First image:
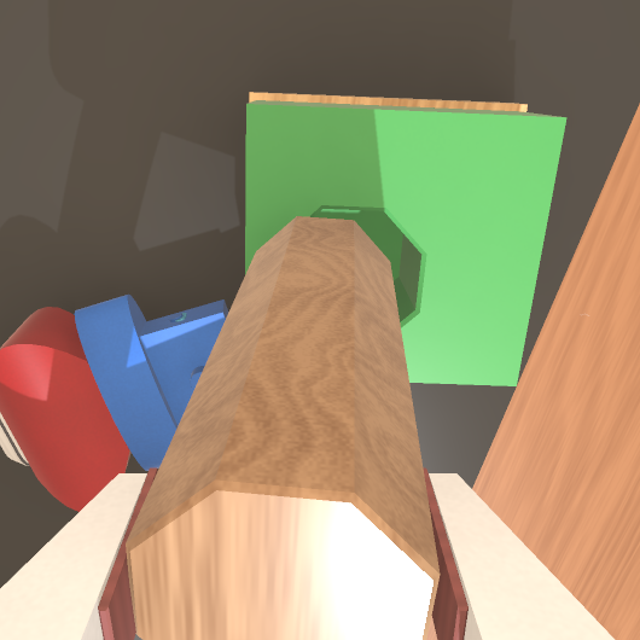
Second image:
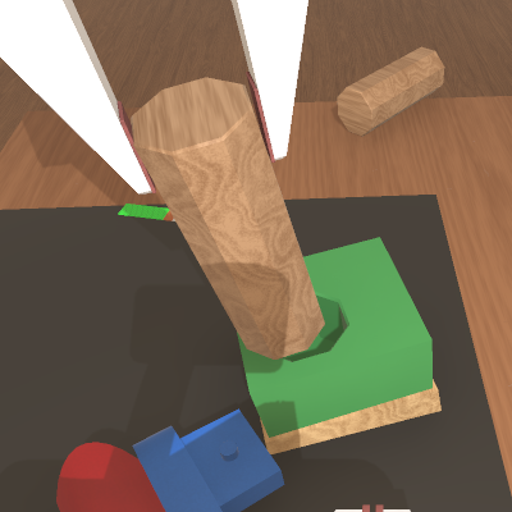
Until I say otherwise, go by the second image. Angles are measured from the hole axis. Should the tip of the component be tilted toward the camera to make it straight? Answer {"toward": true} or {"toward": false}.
{"toward": true}

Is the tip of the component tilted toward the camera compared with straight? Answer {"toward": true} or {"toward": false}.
{"toward": false}

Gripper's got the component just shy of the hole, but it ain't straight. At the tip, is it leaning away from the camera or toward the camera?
Away

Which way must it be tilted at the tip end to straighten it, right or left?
left

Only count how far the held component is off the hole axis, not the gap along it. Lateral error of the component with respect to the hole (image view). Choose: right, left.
Left

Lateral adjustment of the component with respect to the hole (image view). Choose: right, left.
Right

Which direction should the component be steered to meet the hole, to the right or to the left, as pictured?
It should be steered to the right.
